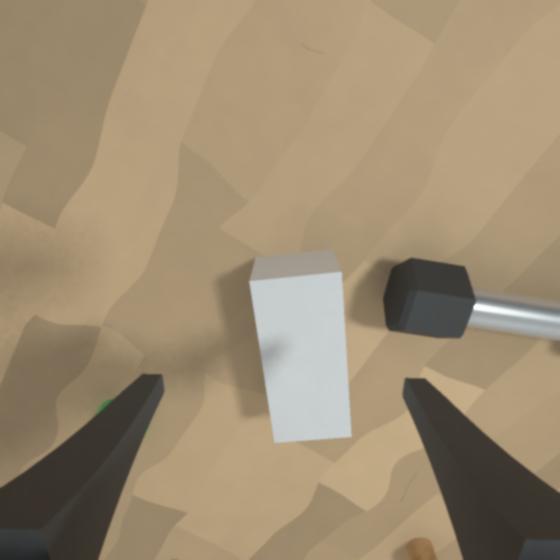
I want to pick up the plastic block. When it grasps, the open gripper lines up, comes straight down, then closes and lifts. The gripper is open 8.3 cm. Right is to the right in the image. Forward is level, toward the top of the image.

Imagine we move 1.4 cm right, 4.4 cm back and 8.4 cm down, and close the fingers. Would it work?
Yes.
